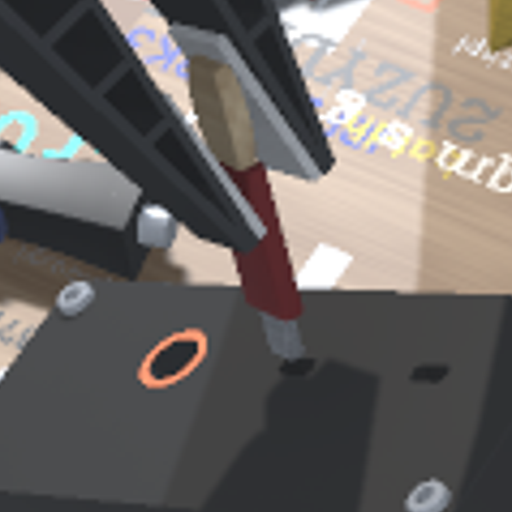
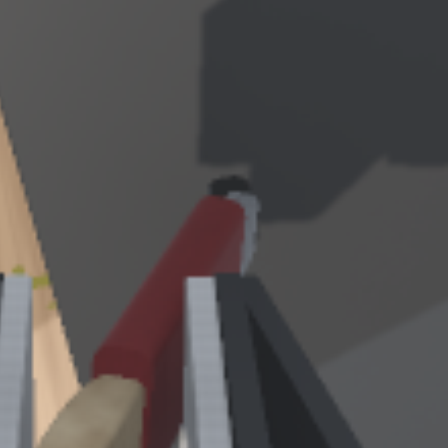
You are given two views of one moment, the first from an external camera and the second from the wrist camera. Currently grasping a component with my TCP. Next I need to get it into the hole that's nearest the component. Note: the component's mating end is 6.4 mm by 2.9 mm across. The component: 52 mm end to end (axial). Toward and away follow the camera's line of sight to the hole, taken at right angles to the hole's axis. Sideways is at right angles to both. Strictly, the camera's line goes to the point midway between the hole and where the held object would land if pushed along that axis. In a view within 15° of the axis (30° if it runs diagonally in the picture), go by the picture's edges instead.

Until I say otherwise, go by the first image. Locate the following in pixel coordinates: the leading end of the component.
(287, 352)
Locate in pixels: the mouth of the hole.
(297, 365)
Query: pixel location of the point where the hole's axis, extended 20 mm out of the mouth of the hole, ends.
(232, 277)
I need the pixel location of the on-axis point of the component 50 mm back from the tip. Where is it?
(209, 70)
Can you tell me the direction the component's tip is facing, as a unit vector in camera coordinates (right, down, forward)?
[0.18, 0.81, 0.56]
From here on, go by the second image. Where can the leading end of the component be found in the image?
(239, 225)
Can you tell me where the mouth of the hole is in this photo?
(233, 213)
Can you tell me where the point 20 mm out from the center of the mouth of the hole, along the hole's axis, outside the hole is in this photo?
(250, 340)
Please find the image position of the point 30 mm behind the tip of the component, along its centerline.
(138, 395)
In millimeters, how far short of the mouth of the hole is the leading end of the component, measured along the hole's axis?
3.7 mm
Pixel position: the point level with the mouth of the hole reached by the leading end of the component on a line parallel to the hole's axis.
(237, 204)
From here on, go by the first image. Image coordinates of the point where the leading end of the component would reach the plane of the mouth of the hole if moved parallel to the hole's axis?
(299, 368)
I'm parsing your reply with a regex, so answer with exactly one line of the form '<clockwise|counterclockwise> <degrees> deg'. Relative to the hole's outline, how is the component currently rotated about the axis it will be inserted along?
clockwise 15.8 deg
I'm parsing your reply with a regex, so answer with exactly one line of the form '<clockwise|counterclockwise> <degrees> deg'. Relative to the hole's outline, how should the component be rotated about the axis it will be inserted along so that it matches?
counterclockwise 15.8 deg
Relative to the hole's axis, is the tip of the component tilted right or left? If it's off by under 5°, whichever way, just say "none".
Left
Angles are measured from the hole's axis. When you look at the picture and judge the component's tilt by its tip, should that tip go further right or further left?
The tip should go further right.
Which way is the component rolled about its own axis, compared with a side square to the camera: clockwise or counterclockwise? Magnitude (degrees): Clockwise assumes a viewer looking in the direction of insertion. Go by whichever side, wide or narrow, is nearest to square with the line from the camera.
Unclear from this view: somewhere between 7.0° counterclockwise and 54.0° counterclockwise. I'd look again from closer, or from another side.
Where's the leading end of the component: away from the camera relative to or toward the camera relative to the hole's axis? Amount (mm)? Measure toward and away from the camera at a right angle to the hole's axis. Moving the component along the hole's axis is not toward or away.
Toward, 0.9 mm
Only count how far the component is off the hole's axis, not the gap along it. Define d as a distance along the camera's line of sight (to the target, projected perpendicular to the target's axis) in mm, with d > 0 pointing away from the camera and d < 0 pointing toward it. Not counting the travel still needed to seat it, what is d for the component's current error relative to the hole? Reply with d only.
-0.9
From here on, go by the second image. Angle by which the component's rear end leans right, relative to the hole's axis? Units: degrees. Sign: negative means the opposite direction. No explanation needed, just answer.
-16.5
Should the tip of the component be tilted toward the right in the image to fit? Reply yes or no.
no
